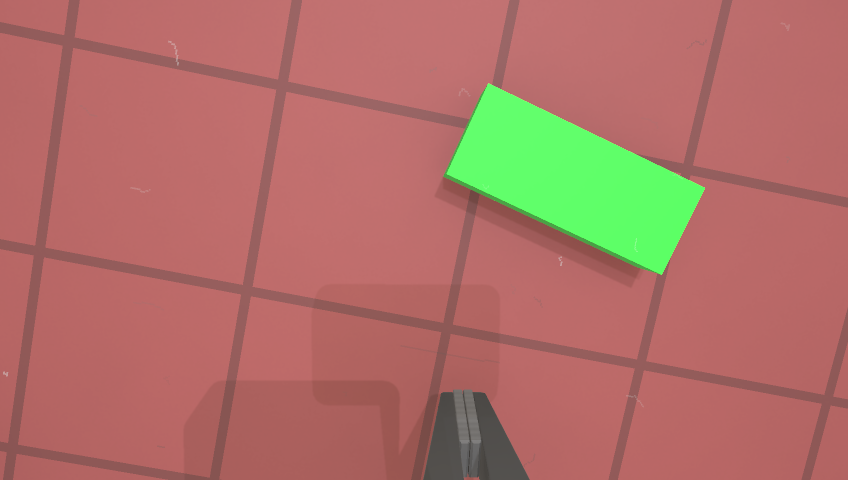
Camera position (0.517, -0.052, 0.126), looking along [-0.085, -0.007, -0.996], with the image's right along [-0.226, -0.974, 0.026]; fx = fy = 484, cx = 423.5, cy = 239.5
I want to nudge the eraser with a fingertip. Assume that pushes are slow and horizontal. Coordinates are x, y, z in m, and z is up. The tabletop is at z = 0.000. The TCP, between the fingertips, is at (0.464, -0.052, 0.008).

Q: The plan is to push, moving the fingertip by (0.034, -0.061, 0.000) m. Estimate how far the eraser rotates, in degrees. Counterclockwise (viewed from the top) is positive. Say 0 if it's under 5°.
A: 28

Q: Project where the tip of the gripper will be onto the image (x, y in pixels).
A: (671, 217)

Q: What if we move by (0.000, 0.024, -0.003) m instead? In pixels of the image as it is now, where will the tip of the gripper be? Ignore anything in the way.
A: (370, 421)
